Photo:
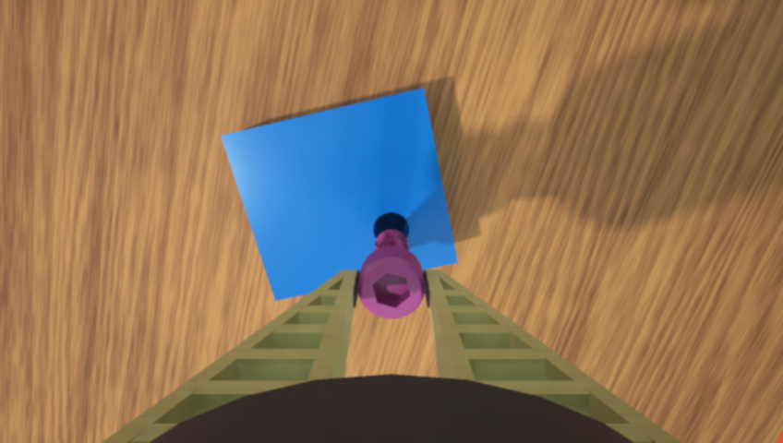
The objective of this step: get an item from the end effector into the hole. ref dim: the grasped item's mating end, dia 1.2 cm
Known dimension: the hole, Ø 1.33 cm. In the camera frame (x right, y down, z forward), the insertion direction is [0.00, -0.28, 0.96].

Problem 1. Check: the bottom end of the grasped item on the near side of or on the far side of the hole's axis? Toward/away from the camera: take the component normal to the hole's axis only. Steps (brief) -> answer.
Tip at (391, 244), hole at (391, 229)
Gap along the axis ≈ 6.9 mm
Pushed straight in, it lands at (391, 238)
Its miss has a component of 8.7 px to the far side
Scale that way ≈ 2.58 px/mm
Offset = 8.7 / 2.58 = 3.4 mm
Answer: Far side

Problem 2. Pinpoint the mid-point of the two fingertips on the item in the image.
(391, 276)

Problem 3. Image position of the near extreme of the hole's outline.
(391, 212)

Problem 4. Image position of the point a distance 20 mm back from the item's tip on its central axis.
(391, 265)

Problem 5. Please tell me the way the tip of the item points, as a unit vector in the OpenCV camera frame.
[0.00, -0.28, 0.96]
